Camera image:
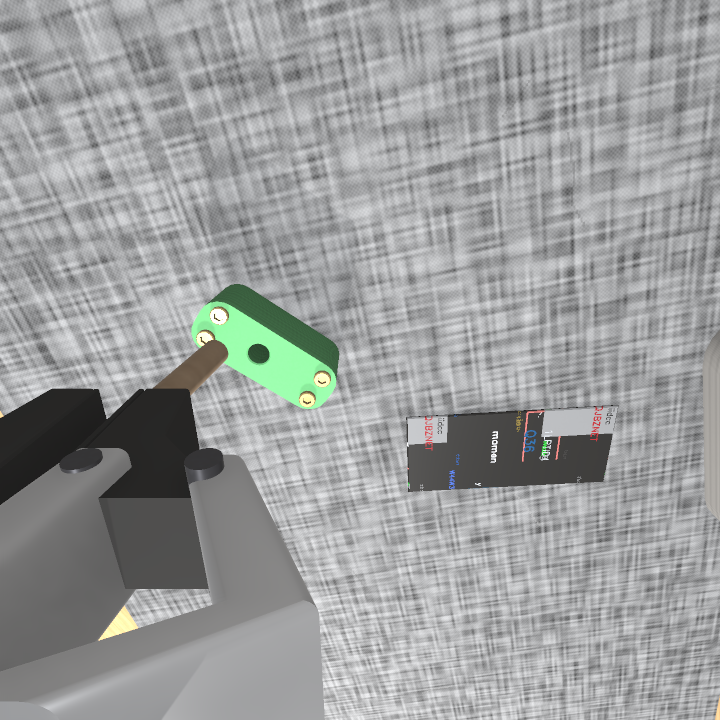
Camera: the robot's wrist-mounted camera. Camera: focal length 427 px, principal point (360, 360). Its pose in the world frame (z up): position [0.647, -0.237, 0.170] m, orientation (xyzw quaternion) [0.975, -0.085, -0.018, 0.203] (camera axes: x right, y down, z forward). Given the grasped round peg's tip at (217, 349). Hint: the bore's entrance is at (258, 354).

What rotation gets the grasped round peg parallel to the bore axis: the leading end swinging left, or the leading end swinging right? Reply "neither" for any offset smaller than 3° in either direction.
Left
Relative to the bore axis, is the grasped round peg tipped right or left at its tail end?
Left
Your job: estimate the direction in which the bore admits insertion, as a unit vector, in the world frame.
[0.00, 0.00, -1.00]
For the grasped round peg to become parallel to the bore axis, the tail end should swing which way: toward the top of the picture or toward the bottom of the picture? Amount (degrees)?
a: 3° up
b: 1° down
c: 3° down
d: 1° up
a
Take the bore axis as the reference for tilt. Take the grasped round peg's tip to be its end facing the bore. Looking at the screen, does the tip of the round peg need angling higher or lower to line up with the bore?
Lower
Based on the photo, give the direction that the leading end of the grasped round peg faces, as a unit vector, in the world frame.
[0.18, 0.03, -0.98]
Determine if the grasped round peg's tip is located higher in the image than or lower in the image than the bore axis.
Higher
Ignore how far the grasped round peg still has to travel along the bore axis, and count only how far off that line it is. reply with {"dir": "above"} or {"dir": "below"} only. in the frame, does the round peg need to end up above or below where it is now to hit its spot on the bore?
{"dir": "below"}
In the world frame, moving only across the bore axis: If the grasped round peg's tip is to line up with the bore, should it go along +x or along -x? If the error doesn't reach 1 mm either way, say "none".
+x
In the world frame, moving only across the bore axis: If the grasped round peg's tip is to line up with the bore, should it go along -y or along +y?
-y
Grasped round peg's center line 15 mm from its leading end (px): (187, 377)
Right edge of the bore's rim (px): (269, 354)
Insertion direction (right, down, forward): [0.00, -0.40, 0.92]
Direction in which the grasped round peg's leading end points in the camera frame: [0.17, -0.45, 0.88]
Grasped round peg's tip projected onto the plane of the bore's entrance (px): (238, 324)
